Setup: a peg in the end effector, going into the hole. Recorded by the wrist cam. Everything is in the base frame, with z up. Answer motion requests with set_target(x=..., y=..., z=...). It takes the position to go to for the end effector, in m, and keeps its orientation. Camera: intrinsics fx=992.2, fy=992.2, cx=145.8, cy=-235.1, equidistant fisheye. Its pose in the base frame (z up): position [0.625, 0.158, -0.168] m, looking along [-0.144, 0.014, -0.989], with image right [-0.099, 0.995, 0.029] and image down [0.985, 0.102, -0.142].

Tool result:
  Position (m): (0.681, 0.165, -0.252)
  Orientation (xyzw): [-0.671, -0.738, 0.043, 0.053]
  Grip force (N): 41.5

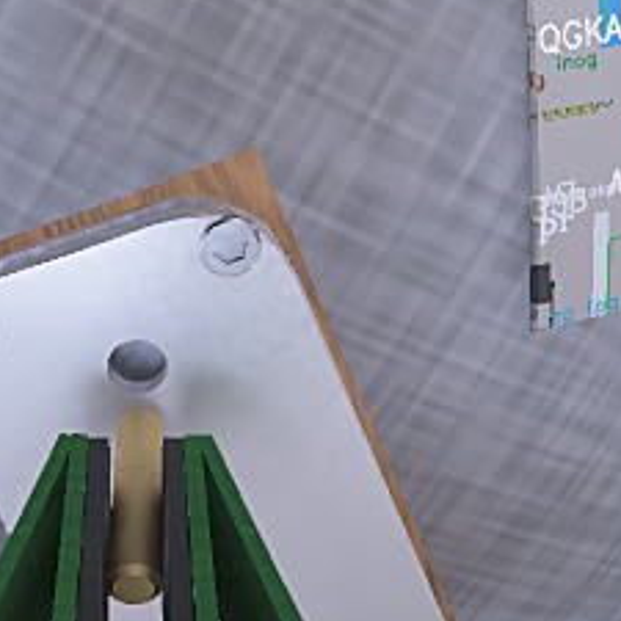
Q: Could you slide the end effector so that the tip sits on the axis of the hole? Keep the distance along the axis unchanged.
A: set_target(x=0.675, y=0.164, z=-0.253)
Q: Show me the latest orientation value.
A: [-0.671, -0.738, 0.043, 0.053]
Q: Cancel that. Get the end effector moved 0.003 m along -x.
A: set_target(x=0.678, y=0.165, z=-0.252)
